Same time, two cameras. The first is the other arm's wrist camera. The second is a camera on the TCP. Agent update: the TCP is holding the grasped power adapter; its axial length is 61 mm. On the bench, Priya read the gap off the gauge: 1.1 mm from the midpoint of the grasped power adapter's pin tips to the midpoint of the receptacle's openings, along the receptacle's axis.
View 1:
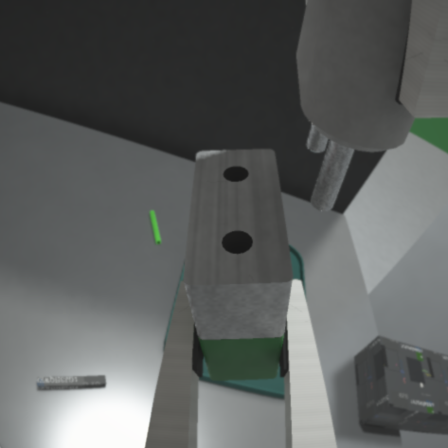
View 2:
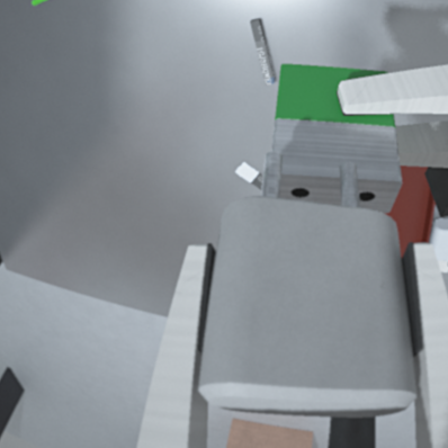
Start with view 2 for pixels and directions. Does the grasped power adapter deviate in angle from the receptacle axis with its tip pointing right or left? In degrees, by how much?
Left, 1.4°
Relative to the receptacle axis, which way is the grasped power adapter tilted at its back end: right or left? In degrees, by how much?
Right, 1.4°
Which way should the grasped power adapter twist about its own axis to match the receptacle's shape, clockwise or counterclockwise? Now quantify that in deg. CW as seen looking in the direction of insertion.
Counterclockwise, 6.6°
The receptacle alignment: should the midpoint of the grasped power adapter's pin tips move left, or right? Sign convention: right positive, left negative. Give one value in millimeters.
6
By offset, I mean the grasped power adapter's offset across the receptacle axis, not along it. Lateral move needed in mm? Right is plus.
6 mm
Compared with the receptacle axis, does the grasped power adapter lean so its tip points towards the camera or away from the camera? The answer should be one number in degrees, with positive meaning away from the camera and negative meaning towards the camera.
7.6
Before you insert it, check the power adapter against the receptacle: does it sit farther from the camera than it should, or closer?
Closer
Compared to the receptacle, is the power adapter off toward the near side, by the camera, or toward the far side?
Toward the near side, 18 mm.
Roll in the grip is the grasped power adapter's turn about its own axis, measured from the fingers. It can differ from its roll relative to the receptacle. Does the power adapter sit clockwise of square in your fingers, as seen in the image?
Yes
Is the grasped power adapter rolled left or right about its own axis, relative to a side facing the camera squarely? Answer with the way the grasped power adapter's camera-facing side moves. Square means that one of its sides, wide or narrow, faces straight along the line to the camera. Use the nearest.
Right
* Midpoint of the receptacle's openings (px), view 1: (236, 204)
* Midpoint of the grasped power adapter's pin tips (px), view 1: (318, 173)
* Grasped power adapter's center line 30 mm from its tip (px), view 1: (359, 36)
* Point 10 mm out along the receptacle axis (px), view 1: (234, 162)
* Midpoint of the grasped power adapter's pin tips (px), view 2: (311, 161)
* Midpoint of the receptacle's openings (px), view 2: (333, 194)
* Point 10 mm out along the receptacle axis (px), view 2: (333, 225)
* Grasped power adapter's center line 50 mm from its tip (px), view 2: (310, 355)
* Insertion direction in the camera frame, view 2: [0.03, -0.83, 0.56]
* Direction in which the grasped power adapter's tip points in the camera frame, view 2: [0.00, -0.74, 0.67]
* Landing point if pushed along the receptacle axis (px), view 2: (311, 157)
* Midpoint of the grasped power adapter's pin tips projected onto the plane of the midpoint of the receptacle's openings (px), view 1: (317, 177)
